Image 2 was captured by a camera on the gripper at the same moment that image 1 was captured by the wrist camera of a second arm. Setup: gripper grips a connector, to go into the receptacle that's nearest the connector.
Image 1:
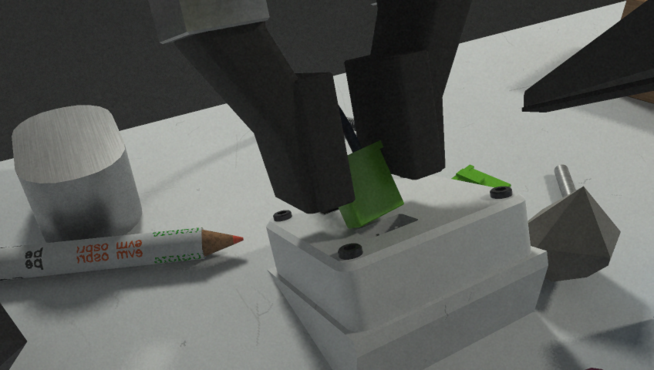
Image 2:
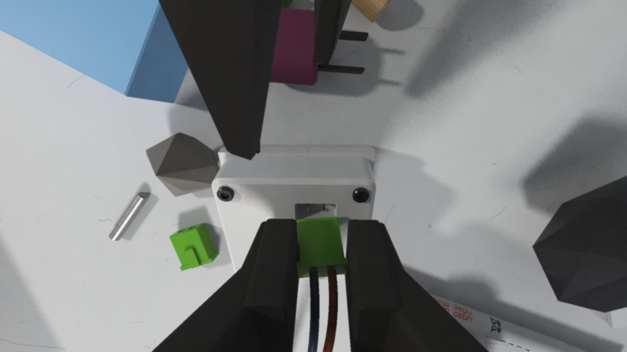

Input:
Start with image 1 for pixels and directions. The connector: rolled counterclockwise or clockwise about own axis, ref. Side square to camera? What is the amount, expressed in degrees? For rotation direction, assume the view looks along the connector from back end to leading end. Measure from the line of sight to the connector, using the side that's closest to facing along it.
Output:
counterclockwise, 25 degrees

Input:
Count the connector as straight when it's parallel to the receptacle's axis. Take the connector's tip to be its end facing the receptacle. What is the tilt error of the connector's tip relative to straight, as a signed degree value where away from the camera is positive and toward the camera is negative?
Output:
-11°

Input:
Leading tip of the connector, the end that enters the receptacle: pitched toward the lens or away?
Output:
Toward the lens

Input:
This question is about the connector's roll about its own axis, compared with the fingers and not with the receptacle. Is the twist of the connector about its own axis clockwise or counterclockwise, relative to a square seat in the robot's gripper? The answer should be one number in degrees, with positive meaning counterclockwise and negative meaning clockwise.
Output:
-1

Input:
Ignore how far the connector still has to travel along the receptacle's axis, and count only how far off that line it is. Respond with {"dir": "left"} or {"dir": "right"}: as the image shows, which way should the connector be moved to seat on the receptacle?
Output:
{"dir": "right"}

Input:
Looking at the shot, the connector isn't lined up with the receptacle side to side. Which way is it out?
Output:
Left

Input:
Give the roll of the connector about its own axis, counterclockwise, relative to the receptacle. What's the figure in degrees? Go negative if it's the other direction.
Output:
0

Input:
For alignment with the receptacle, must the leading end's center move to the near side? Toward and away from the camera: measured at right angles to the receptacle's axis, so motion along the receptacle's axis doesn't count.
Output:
yes

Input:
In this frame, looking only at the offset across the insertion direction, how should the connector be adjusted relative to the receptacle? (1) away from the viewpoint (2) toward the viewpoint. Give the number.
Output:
2

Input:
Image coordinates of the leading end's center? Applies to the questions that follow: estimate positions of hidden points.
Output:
(376, 216)

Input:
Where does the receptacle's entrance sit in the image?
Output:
(386, 225)

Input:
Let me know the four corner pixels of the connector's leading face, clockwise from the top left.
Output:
(347, 229), (391, 206), (405, 203), (359, 227)

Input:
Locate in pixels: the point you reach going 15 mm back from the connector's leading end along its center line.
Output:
(353, 165)

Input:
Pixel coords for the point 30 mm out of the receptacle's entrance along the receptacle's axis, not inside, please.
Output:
(365, 114)

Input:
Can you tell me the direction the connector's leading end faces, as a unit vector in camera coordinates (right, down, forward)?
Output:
[0.41, 0.91, 0.03]

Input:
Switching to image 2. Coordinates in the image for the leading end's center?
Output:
(317, 223)

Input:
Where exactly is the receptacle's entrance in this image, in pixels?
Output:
(315, 213)

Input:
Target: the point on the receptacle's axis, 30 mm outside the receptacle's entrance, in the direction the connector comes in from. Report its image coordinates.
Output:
(313, 283)

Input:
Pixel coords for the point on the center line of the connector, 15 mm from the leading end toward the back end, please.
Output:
(321, 261)

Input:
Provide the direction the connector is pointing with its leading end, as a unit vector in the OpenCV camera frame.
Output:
[-0.09, -0.76, 0.64]

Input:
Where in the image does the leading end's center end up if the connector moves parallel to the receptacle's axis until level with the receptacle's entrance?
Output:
(317, 219)

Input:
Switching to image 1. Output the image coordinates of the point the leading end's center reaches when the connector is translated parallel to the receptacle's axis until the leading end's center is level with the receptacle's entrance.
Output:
(377, 223)

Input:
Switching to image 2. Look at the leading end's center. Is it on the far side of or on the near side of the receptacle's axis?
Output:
far side

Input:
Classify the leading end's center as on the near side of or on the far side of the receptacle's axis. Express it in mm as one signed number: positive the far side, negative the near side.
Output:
3.4
